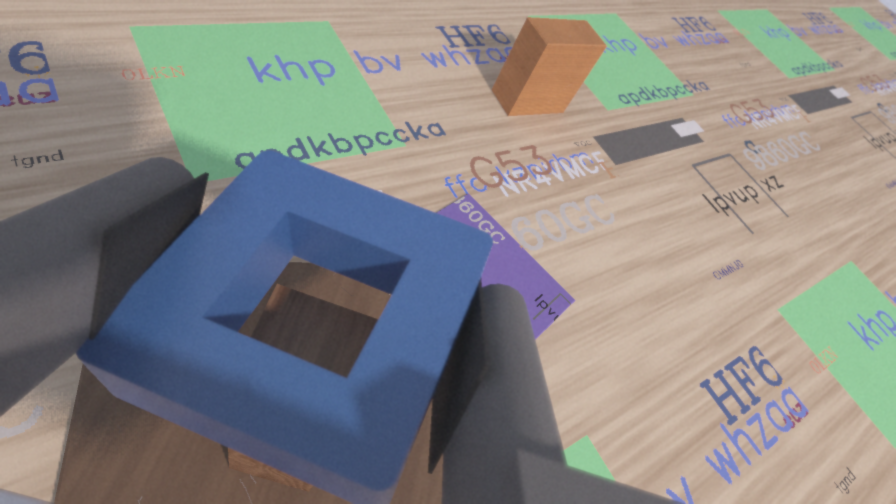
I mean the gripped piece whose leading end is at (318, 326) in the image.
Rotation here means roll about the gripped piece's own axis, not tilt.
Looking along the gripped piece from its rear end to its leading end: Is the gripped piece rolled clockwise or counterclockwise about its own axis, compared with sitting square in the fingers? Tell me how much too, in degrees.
clockwise, 9 degrees
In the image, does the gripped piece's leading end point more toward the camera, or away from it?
away
